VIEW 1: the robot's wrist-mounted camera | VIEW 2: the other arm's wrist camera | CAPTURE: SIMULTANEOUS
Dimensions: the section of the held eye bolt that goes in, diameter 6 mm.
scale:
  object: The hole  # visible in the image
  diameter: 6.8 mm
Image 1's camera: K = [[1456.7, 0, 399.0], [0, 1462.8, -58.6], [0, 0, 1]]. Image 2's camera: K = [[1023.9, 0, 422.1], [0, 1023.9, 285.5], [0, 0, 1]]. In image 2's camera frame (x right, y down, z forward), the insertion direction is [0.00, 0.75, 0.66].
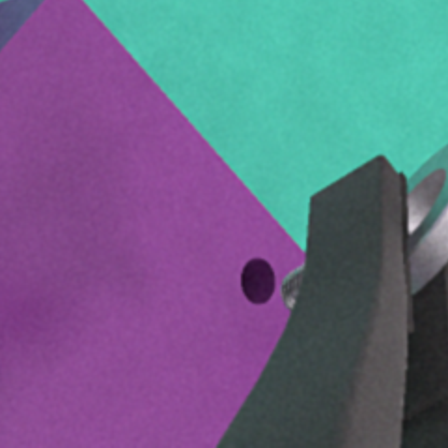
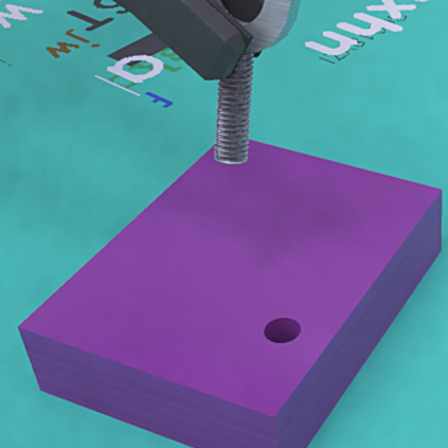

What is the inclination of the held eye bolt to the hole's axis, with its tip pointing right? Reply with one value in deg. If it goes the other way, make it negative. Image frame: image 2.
-10.8

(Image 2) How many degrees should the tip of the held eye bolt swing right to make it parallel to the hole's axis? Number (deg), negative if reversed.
10.8

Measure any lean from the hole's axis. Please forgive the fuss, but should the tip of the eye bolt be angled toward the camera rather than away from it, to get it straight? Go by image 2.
No

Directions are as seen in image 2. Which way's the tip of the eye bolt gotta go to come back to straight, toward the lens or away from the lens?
Away

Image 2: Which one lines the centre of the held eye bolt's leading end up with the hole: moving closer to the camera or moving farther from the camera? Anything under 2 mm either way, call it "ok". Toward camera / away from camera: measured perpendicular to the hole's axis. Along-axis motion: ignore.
Closer

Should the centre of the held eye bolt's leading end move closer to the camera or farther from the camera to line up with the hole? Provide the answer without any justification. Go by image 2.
Closer
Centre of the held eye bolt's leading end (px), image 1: [299, 293]
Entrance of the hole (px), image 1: [258, 281]
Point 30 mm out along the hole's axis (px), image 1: [403, 263]
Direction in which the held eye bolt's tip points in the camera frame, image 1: [-0.52, 0.45, 0.72]
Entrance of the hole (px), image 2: [282, 330]
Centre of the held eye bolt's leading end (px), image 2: [230, 159]
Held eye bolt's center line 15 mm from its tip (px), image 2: [235, 76]
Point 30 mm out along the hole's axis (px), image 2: [265, 198]
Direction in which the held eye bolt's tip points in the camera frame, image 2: [-0.13, 0.89, 0.43]
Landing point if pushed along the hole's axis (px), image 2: [248, 276]
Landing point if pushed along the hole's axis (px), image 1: [167, 308]

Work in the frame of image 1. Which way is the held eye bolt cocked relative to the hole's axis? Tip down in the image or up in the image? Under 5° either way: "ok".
Down

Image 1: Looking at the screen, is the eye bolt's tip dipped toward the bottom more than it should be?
Yes

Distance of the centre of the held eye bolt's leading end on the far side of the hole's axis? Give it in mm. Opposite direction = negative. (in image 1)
-17.0

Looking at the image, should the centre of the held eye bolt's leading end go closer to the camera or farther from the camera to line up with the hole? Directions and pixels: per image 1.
Farther
